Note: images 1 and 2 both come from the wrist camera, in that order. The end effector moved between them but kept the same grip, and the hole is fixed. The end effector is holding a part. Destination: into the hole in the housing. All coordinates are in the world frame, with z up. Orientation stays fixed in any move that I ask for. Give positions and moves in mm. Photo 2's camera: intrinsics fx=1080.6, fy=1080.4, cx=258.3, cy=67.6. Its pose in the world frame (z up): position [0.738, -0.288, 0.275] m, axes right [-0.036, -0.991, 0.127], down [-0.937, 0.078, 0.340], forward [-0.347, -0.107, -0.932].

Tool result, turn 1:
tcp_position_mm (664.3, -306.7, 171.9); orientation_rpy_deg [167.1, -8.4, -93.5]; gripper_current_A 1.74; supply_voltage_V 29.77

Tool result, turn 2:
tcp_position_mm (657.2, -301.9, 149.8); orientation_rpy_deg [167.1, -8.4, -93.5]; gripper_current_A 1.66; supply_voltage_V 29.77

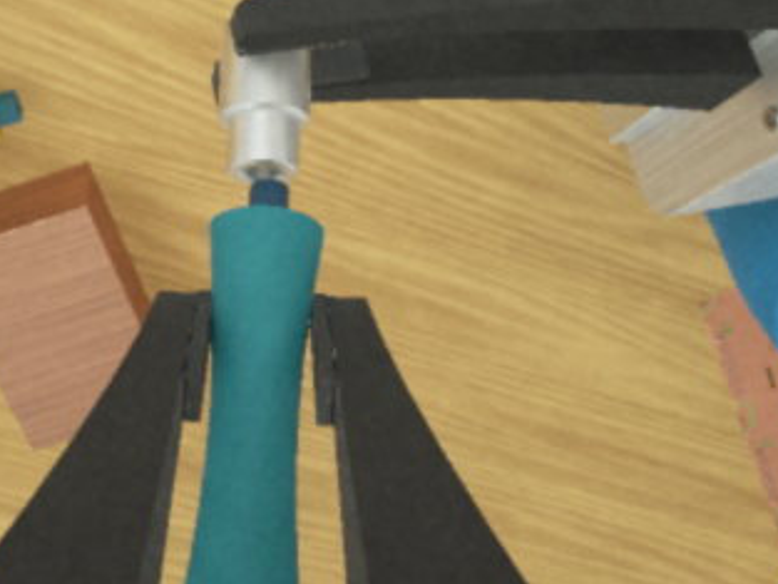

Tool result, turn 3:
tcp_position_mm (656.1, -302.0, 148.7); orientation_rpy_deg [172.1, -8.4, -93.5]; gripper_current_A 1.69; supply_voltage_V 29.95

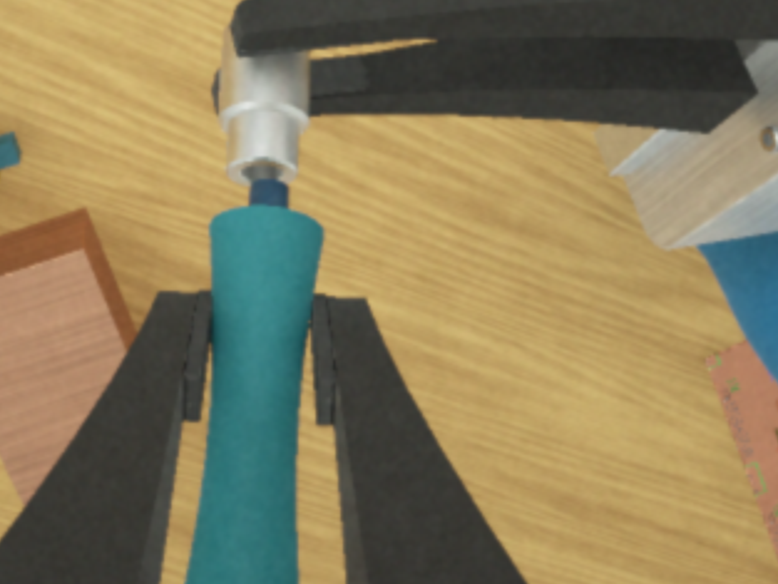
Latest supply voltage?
29.95 V
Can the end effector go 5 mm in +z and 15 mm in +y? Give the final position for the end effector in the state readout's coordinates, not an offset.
(656.1, -287.0, 153.7)
